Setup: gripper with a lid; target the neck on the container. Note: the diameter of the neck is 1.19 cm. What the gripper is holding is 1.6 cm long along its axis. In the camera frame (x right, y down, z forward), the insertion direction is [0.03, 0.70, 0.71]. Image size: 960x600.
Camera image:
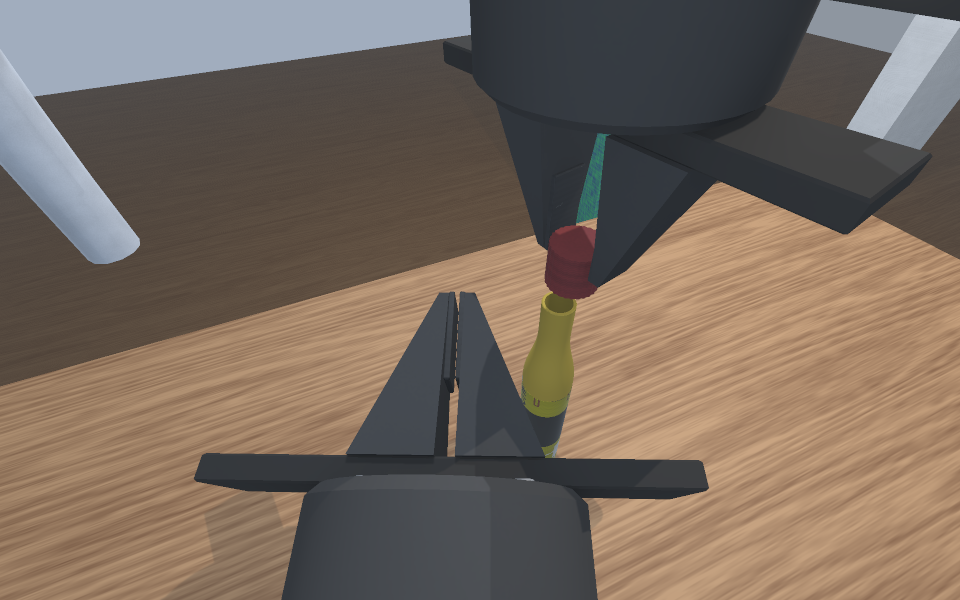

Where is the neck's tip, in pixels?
(559, 302)
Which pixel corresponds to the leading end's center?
(571, 280)
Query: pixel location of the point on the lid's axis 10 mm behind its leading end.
(576, 256)
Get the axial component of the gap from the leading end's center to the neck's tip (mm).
8
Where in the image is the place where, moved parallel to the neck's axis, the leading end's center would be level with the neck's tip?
(568, 297)
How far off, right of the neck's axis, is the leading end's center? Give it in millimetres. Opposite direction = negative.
3
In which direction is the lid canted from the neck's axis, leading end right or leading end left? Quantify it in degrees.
1° left
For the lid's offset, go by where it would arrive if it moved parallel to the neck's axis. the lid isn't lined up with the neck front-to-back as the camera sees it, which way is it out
back, away from the camera
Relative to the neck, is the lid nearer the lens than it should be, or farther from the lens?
Farther
